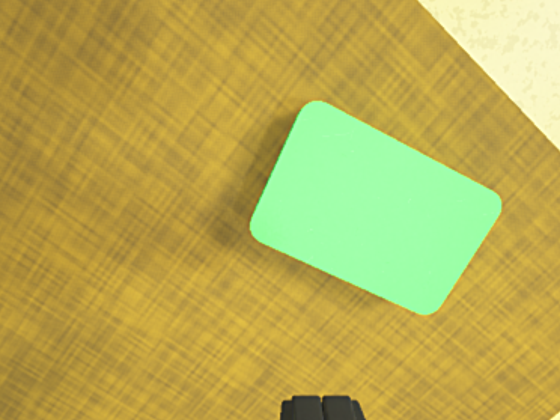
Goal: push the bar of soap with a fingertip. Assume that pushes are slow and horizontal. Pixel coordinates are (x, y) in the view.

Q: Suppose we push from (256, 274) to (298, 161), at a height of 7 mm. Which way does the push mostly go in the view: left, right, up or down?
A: up

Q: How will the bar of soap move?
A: It slides, and turns clockwise by about 40° (seen from above).
